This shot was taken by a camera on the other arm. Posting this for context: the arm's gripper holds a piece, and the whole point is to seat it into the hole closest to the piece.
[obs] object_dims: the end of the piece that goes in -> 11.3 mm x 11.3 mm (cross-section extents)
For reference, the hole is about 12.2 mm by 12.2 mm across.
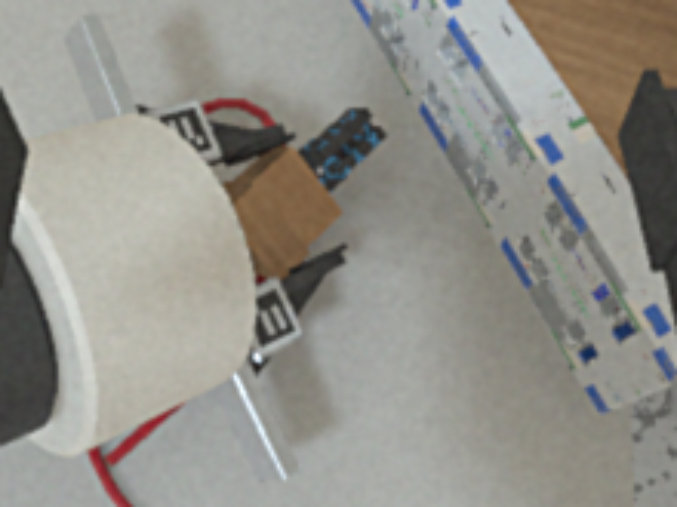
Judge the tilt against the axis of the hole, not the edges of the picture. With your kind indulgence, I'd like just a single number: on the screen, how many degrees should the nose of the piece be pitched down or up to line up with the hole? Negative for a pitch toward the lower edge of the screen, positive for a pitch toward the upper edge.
-18°
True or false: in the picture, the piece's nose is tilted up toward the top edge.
True
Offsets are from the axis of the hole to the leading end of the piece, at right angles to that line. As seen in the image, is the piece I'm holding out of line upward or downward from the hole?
upward
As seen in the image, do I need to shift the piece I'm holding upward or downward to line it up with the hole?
downward
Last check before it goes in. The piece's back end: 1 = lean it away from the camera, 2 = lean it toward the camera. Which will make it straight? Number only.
1
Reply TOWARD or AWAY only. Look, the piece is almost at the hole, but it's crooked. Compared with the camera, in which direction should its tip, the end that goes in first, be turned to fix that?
TOWARD
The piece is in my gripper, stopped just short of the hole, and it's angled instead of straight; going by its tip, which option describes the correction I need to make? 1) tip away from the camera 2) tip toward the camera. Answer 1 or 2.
2
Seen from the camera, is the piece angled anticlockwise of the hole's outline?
No
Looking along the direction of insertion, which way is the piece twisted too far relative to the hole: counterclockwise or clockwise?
clockwise
